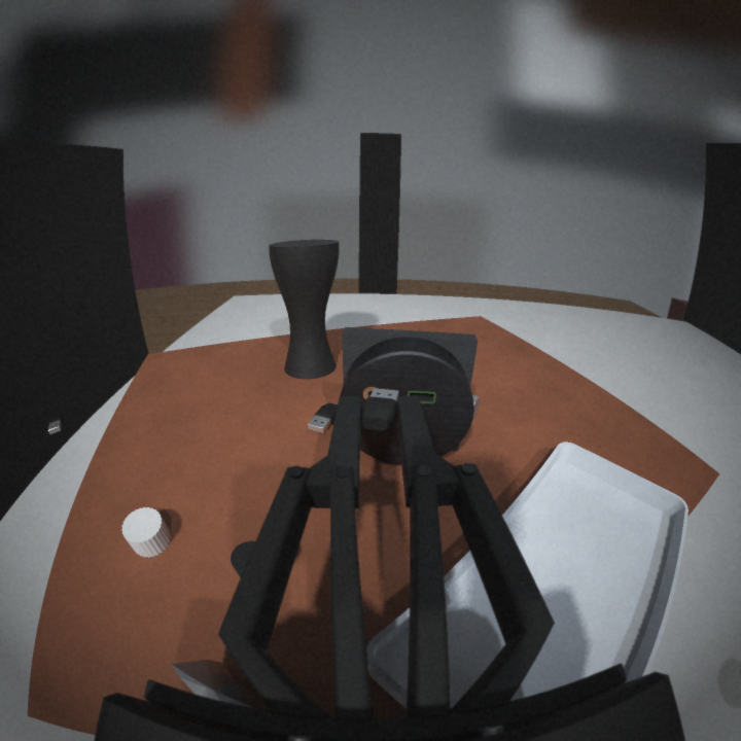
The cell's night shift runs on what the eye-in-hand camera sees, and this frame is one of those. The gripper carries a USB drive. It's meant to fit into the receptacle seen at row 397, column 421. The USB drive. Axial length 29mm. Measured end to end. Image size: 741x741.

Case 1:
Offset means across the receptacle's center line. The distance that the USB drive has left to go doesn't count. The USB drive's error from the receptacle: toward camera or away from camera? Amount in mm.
Toward camera, 7.5 mm.
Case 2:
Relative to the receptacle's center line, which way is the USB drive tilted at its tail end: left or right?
left
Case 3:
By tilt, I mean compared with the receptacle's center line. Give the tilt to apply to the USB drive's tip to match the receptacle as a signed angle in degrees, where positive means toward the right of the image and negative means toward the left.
-6°
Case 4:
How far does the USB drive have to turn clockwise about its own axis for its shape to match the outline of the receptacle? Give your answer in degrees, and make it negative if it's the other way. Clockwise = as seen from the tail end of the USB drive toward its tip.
1
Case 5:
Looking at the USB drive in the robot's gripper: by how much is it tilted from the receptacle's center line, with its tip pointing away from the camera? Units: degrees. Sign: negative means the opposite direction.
6
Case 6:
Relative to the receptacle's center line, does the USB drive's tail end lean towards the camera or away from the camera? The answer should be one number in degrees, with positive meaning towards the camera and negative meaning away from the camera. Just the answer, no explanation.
6
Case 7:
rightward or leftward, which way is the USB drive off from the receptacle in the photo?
leftward
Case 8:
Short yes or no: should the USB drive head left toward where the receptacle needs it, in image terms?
No
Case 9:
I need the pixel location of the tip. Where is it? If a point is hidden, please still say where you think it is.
(386, 393)
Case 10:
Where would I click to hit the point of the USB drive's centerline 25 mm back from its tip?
(376, 418)
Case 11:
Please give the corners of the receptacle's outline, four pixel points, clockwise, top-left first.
(409, 392), (434, 393), (433, 402), (408, 400)
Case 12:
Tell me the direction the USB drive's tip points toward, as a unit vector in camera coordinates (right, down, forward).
[0.20, -0.36, 0.91]
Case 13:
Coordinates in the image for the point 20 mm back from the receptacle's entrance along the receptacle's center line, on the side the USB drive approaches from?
(423, 419)
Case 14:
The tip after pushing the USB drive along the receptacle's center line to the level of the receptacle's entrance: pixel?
(387, 384)
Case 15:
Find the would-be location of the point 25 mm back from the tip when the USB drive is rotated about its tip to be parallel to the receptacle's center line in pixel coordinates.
(382, 424)
